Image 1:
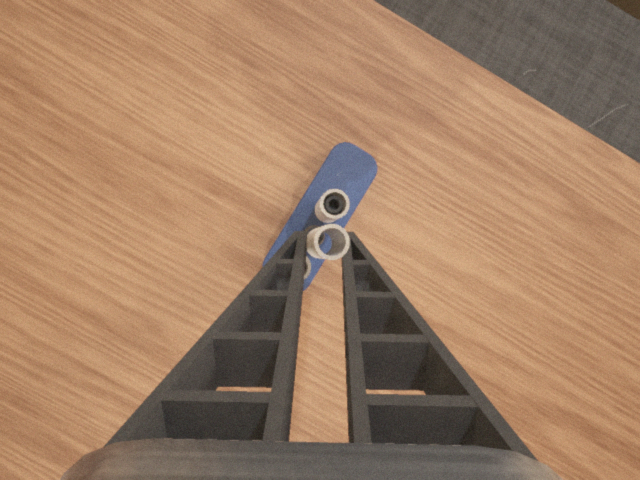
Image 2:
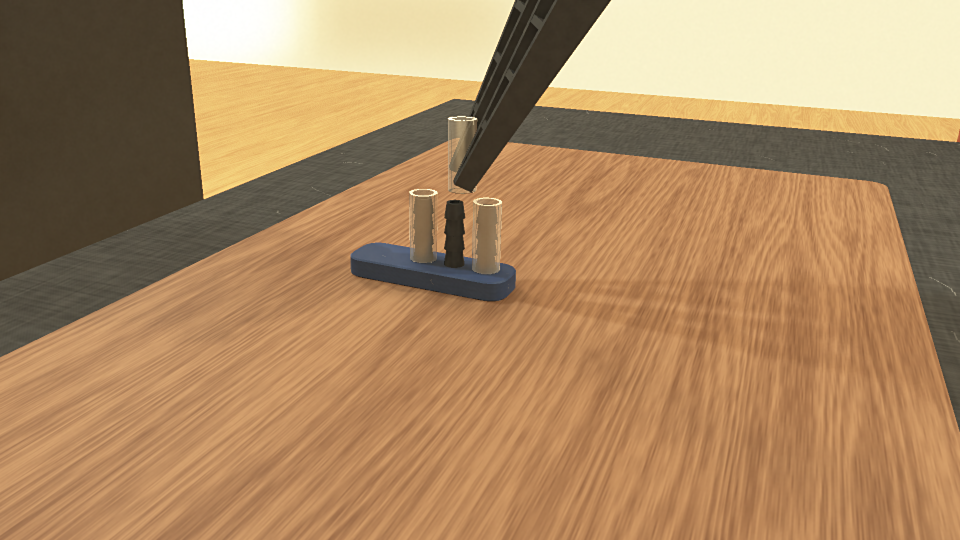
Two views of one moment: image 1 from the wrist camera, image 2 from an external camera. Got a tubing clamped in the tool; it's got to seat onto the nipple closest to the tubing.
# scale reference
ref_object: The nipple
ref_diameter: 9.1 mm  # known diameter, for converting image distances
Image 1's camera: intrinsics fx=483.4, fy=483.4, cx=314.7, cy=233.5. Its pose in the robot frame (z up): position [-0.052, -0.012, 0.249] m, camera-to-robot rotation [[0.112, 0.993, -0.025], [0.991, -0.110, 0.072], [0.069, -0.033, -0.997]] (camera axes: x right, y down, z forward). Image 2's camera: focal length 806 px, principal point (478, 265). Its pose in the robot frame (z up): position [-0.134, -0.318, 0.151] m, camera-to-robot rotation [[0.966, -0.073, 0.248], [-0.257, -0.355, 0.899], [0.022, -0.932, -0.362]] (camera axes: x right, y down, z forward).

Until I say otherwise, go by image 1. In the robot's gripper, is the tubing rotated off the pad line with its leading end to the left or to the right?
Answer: left
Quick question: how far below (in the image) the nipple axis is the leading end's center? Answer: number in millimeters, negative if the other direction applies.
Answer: 3.2
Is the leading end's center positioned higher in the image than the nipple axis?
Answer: no
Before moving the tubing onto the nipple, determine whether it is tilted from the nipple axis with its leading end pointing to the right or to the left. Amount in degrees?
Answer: 3° left
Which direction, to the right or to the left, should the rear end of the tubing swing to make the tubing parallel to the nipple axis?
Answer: left
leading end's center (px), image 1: (320, 243)
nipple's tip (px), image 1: (315, 235)
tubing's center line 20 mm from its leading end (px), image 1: (327, 242)
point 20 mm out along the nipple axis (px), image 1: (319, 233)
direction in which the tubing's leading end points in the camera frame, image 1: [-0.12, 0.03, 0.99]
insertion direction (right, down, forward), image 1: [-0.07, 0.03, 1.00]
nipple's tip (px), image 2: (454, 202)
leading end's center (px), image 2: (462, 190)
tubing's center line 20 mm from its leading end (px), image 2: (462, 143)
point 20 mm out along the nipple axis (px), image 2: (455, 155)
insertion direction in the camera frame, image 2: [-0.02, 0.93, 0.36]
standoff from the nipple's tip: 4.5 mm
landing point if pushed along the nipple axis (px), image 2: (461, 200)
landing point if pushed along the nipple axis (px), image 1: (319, 243)
